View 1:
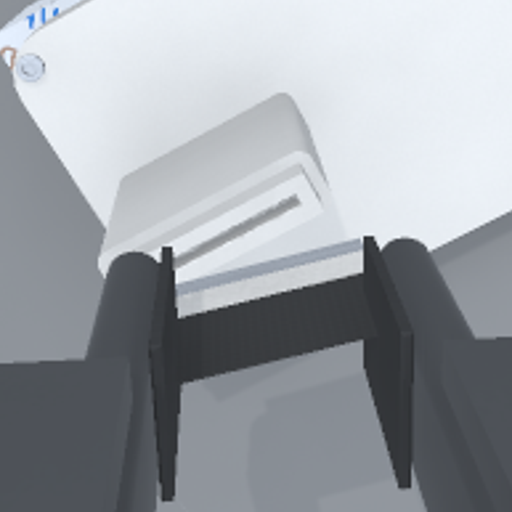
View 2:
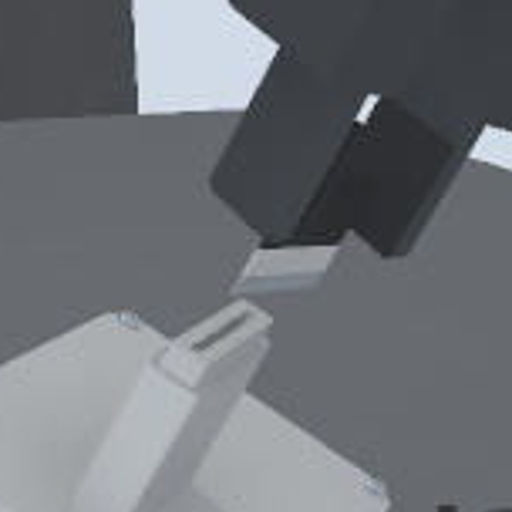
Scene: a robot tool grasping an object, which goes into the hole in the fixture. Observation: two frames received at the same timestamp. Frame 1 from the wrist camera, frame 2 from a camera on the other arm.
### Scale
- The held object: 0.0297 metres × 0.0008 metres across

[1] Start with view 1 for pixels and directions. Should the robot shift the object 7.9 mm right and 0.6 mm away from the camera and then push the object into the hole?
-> No. That move goes the wrong way. Roll the object 14° counterclockwise, as seen from its rear end. Shift the object 7.9 mm left and 0.6 mm away from the camera. Then guide it straight in.
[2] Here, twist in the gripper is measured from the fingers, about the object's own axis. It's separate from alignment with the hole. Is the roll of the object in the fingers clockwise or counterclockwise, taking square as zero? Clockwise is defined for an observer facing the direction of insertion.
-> counterclockwise
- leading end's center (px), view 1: (265, 263)
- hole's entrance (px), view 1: (214, 244)
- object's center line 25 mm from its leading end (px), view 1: (278, 357)
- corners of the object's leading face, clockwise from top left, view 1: (173, 284), (357, 238), (358, 243), (175, 288)
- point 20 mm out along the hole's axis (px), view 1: (214, 306)
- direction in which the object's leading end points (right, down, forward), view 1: [-0.04, -0.31, 0.95]
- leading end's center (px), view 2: (274, 289)
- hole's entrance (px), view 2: (225, 329)
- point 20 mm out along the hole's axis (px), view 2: (276, 240)
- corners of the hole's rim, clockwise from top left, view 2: (190, 346), (249, 309), (257, 314), (199, 352)
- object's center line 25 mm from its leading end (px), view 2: (341, 179)
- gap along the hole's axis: 9.2 mm
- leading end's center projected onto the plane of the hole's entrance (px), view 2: (251, 329)
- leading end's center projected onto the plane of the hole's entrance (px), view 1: (262, 237)
